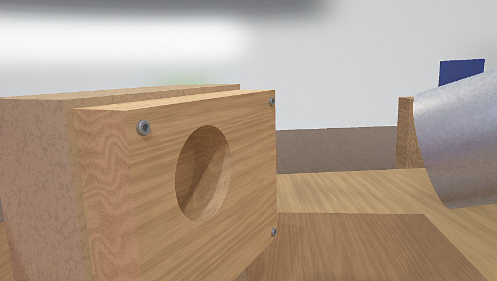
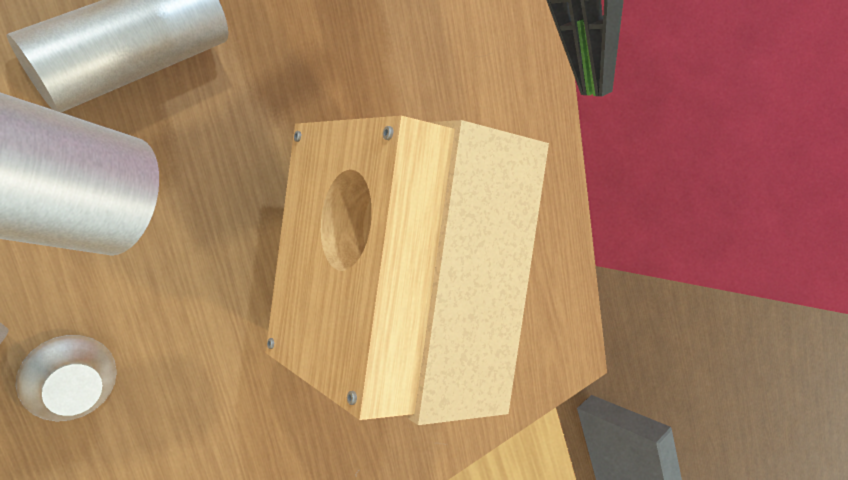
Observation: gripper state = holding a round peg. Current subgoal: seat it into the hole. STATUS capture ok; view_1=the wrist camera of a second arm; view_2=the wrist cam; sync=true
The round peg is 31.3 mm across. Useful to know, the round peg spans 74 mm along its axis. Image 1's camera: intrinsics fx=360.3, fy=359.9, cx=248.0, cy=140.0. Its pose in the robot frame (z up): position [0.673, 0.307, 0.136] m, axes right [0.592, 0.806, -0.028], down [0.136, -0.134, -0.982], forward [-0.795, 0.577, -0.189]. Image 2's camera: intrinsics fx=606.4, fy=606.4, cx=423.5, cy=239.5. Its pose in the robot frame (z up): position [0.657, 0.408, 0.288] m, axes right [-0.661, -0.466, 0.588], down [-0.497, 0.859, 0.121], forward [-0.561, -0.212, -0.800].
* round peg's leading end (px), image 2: (121,195)
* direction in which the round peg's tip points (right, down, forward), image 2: [0.52, 0.16, 0.84]
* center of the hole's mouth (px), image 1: (206,173)
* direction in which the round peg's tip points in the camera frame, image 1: [-0.75, 0.25, 0.62]
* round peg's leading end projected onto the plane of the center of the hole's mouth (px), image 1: (204,133)
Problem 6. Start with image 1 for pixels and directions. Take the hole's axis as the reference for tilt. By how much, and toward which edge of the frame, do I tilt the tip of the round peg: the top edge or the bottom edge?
17° toward the top edge
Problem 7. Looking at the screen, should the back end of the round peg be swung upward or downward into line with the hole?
downward
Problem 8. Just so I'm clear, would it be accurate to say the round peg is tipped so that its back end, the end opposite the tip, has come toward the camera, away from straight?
Yes
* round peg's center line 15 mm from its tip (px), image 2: (62,181)
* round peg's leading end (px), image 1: (435,149)
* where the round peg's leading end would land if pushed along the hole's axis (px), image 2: (366,224)
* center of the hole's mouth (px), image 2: (344,220)
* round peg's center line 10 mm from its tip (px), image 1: (479,140)
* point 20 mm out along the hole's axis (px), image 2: (291,213)
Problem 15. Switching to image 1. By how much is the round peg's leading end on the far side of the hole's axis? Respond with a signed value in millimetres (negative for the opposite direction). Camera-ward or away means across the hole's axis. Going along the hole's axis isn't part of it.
-4.0
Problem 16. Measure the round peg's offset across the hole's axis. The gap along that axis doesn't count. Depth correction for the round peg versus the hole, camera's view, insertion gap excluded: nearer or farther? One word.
farther
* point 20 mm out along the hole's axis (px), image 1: (254,179)
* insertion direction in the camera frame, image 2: [0.80, 0.08, 0.60]
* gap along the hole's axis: 74.5 mm
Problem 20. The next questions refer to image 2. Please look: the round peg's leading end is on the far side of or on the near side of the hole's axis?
near side
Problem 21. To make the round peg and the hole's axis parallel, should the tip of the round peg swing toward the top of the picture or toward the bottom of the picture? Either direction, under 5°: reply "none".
up
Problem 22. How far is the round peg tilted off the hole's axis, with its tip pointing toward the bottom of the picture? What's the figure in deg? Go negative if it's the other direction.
7
